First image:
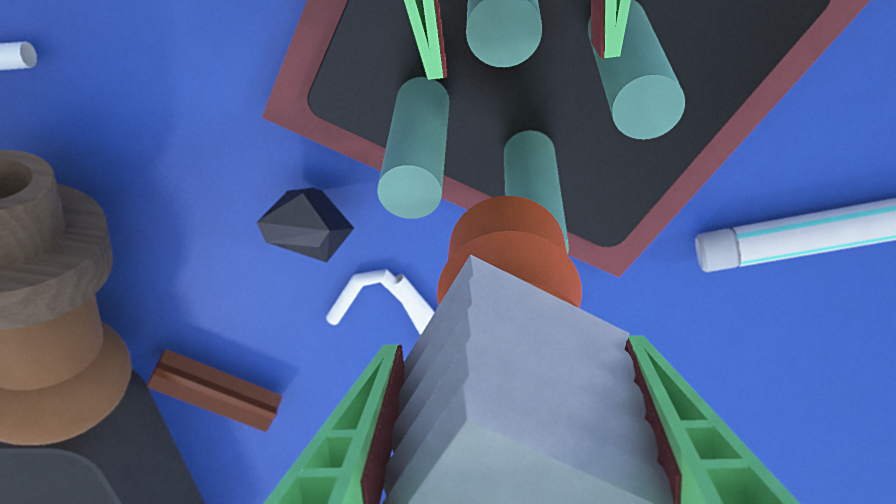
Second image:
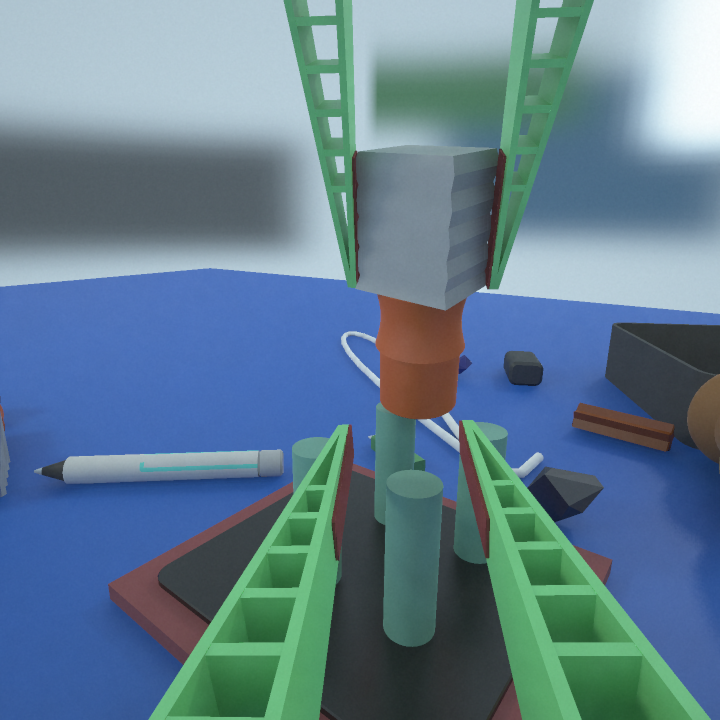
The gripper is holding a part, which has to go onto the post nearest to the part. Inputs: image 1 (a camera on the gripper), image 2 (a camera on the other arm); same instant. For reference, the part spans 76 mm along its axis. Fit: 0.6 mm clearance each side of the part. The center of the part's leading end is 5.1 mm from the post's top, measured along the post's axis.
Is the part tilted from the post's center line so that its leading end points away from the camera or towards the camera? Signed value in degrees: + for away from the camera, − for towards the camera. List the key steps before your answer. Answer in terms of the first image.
Leading end at (506, 248)
50 mm back along its center line: (513, 394)
If it were straight, that would be at (513, 440)
The difference has a component of 40.4 px towards the camera
At about 3.98 px/mm, that's 40.4 / 3.98 = 10.2 mm
Its tail end leans asin(10.2 / 50) = 12° that way, so its leading end points away from the camera
So: 12
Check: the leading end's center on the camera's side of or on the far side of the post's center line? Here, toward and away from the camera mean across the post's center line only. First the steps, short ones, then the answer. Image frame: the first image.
The first image: leading end at (506, 248), post at (538, 249)
The second image: leading end at (417, 398), post at (396, 407)
Let g be the gap along the axis, d the offset away from the first image's camera, and s the offset to the right in the first image
s ≈ -6.9 mm
In the first image it looks -0.9 mm out along the axis: 0.63 g + 0.78 d + 0.03 s = -0.9
In the second image it looks 3.0 mm out along the axis: 0.93 g + 0.36 d - 0.01 s = 3.0
Solving: g = 5.1 mm, d = -5.0 mm
So: Camera's side
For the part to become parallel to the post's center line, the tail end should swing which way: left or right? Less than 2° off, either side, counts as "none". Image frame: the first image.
none
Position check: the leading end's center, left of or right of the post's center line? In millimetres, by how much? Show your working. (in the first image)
Leading end at (506, 248), post at (538, 249)
Gap along the axis ≈ 5.1 mm
Pushed straight on, it lands at (506, 234)
Its miss has a component of 30.8 px left
Scale that way ≈ 4.47 px/mm
Offset = 30.8 / 4.47 = 6.9 mm
So: 6.9 mm left
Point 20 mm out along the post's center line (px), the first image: (543, 310)
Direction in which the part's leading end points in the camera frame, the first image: [0.05, -0.46, 0.89]
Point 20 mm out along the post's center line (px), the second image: (397, 350)
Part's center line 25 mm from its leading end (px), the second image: (420, 329)
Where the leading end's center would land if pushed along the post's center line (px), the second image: (417, 413)
